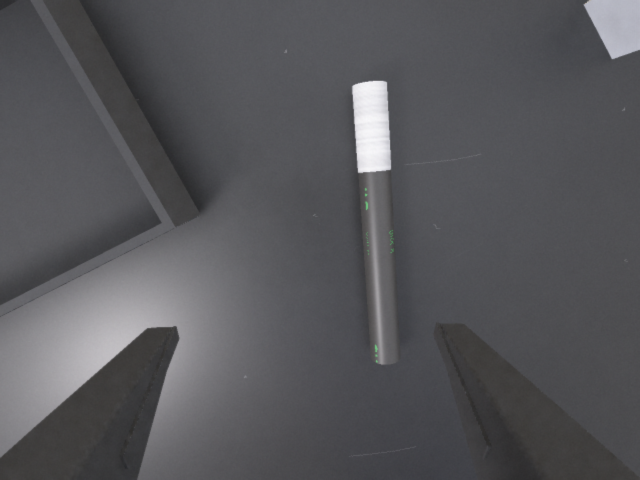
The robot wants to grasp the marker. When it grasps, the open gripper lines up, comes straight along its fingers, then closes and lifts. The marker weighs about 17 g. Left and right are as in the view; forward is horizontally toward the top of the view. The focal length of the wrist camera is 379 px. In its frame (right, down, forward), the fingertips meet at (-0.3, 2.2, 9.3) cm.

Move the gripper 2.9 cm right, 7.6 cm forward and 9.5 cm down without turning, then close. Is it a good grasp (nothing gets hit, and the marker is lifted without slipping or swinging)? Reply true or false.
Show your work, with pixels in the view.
Open fingertips: (301, 82) and (438, 84)
Their height above the table: 1.4 cm
Way in: clear.
The fingers overlap it by 0.3 cm from their tips.
They meet a corner or a slope.
That's too steep for friction to hold.
Answer: false

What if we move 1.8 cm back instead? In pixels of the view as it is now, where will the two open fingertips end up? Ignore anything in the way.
(183, 398) and (430, 393)

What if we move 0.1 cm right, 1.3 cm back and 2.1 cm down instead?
(207, 342) and (412, 339)

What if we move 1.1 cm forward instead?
(174, 288) and (437, 285)

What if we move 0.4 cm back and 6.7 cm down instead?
(232, 272) and (381, 271)

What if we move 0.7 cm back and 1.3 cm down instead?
(195, 335) and (417, 331)

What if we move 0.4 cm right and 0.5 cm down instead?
(202, 324) and (445, 320)

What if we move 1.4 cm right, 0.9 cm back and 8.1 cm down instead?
(269, 273) and (406, 272)

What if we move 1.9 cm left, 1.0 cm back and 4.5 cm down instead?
(168, 306) and (341, 304)
